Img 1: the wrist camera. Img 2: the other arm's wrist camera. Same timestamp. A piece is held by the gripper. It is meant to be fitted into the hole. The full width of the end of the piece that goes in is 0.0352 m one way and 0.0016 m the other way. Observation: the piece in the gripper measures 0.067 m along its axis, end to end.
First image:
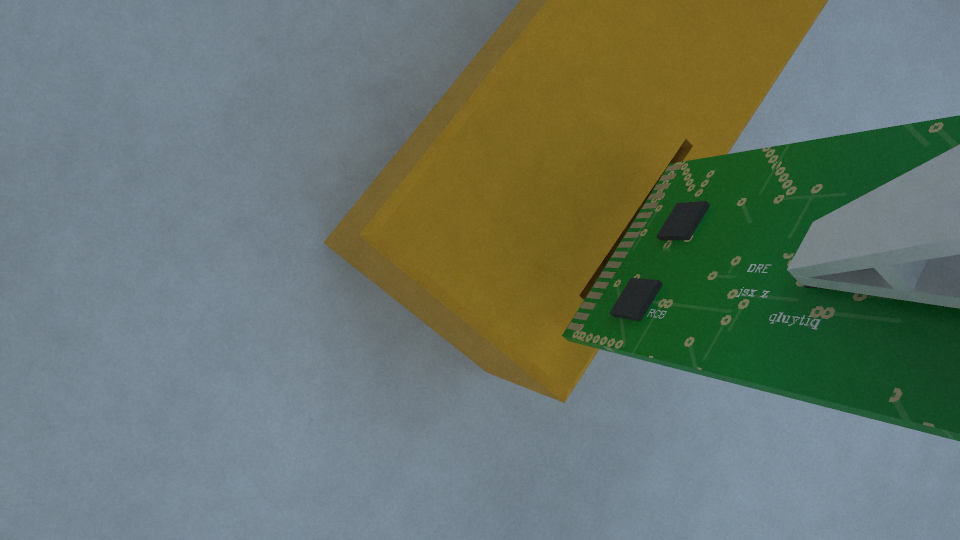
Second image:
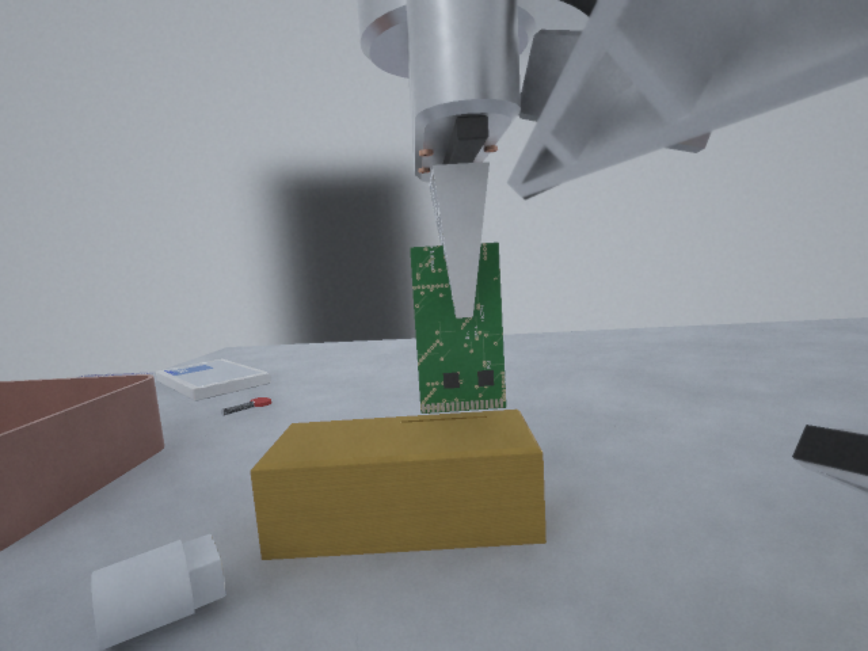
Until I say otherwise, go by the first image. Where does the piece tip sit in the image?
(619, 249)

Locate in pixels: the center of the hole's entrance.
(638, 217)

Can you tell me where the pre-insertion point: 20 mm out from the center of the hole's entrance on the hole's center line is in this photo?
(721, 208)

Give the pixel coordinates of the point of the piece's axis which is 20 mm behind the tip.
(707, 250)

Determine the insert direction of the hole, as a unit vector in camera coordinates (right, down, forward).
[-0.38, -0.01, 0.93]

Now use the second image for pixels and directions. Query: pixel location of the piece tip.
(463, 410)

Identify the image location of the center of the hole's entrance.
(443, 419)

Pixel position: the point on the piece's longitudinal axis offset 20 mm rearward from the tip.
(461, 362)

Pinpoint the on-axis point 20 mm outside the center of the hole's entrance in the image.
(440, 372)

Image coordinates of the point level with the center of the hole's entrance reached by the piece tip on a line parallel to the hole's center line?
(464, 419)

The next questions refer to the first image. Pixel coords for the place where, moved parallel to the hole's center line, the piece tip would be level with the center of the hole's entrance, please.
(607, 250)

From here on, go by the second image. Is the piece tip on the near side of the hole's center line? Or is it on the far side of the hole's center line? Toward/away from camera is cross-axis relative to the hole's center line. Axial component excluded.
Near side

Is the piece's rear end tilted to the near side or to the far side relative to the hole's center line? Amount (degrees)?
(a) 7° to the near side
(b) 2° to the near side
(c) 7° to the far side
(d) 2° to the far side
d

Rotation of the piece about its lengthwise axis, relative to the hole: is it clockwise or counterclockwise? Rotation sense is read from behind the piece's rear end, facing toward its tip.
Counterclockwise
